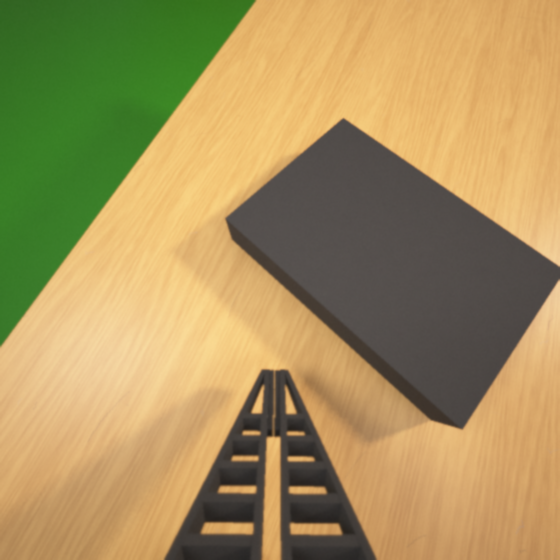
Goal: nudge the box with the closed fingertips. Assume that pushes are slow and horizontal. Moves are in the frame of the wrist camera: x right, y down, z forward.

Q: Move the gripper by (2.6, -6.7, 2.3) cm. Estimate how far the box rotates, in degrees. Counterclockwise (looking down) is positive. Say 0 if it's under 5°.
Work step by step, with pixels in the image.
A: The push goes from (274, 373) to (325, 228).
In the image, it goes mostly up.
The center of mass is at (382, 253). Projected to the push's height, it's at (387, 247).
The push's line passes left of the center of mass.
Pushing up, left of the center of mass, turns it clockwise.
Answer: -24
